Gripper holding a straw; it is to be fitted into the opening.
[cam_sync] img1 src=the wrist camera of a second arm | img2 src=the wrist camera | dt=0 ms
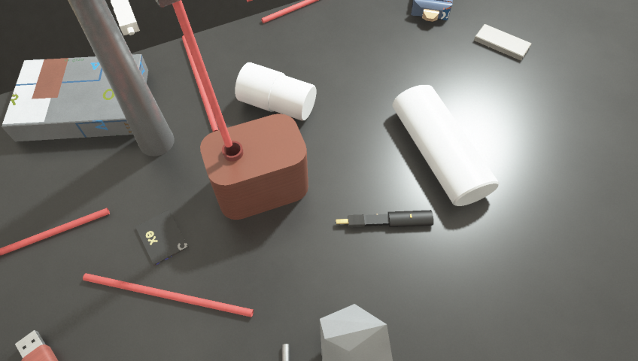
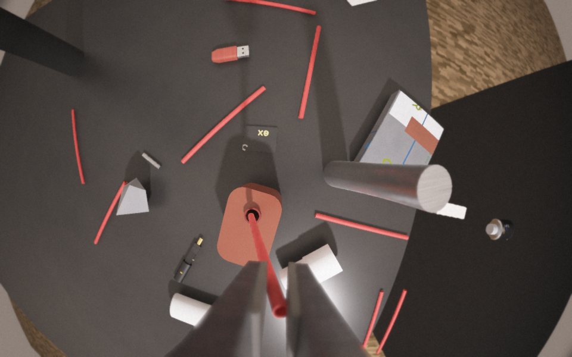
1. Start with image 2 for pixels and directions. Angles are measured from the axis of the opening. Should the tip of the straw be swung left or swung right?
It should be swung right.

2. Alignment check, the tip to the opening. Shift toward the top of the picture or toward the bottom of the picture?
Down

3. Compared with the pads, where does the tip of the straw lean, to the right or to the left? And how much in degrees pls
Left, 12 degrees
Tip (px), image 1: [228, 144]
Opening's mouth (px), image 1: [232, 149]
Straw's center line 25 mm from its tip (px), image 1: [217, 113]
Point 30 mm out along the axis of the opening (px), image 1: [223, 118]
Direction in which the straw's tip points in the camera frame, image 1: [0.12, 0.66, 0.75]
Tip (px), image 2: [251, 215]
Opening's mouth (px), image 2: [252, 216]
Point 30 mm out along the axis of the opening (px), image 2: [245, 226]
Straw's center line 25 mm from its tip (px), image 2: [253, 225]
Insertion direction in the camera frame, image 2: [-0.01, -0.05, 1.00]
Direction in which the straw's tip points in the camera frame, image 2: [-0.22, -0.06, 0.97]
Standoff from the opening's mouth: 6 mm
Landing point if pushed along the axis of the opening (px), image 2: [252, 214]
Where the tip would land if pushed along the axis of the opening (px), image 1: [230, 150]

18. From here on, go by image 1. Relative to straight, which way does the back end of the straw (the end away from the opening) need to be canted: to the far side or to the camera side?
Camera side
